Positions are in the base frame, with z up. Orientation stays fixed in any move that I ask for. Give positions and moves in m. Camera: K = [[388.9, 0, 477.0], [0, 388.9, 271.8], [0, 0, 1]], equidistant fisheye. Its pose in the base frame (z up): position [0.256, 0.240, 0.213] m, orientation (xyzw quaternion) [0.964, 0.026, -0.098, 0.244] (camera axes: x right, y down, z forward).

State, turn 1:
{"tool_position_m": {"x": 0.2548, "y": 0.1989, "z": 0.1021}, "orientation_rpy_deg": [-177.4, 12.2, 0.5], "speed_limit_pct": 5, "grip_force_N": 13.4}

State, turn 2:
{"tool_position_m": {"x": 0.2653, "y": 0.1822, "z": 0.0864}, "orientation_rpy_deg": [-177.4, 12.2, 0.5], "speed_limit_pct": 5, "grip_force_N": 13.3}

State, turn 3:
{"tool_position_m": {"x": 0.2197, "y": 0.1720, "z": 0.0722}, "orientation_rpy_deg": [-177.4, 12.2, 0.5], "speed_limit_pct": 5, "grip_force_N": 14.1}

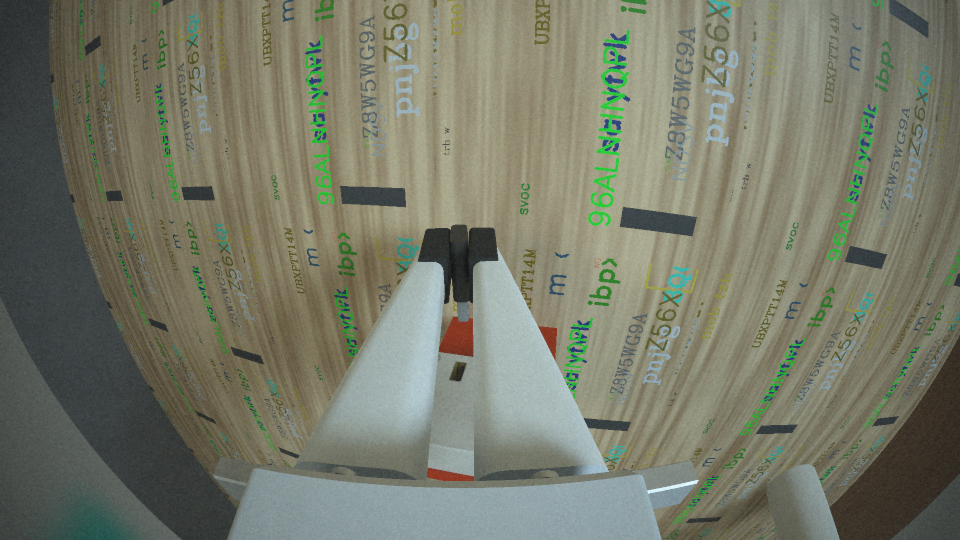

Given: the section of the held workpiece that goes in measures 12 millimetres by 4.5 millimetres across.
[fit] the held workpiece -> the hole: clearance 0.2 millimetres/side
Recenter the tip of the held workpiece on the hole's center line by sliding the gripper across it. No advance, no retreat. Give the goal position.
{"x": 0.2197, "y": 0.1720, "z": 0.0851}
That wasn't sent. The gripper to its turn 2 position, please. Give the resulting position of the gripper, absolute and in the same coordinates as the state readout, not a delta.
{"x": 0.2653, "y": 0.1822, "z": 0.0864}
